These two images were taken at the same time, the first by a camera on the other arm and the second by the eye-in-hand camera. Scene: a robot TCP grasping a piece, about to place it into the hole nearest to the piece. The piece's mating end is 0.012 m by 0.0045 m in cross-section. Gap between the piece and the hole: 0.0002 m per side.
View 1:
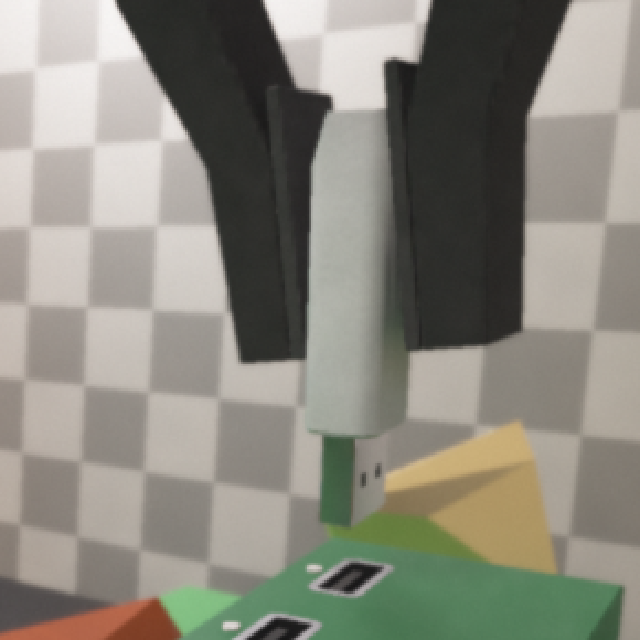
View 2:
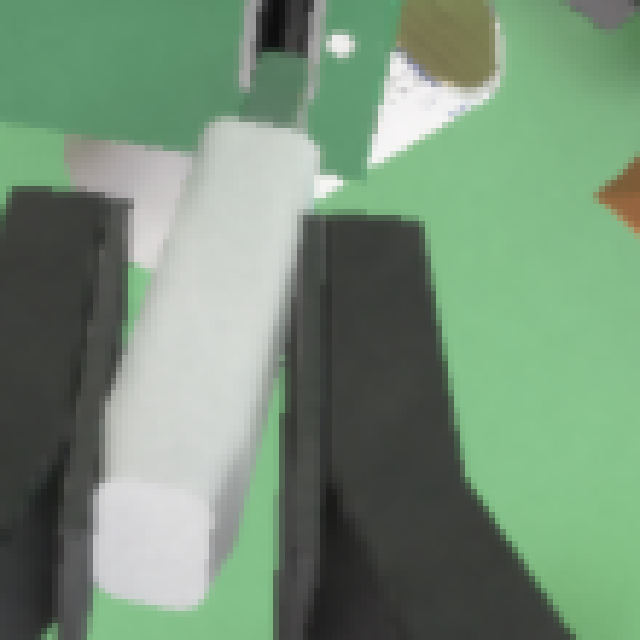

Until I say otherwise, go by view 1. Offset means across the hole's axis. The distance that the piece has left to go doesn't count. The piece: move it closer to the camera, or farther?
Closer
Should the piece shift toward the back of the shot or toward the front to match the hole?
Toward the front
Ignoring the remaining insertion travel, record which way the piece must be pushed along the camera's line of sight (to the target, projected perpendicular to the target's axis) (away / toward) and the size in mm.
Toward, 3.0 mm
